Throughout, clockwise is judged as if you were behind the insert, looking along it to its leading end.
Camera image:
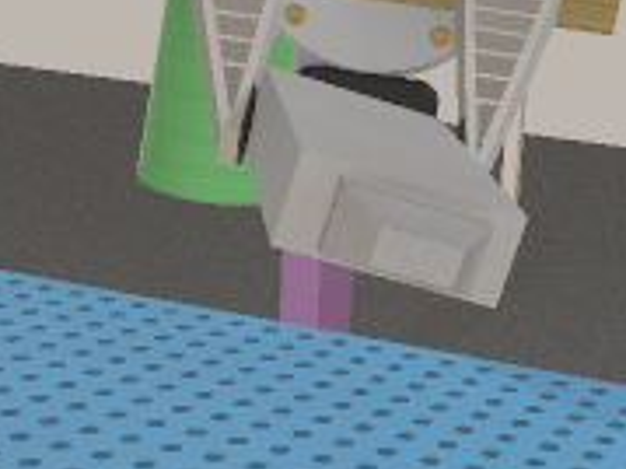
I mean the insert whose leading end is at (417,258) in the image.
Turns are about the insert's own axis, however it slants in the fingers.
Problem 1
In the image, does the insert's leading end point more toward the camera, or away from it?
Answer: toward

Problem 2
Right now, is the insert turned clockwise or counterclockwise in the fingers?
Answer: counterclockwise
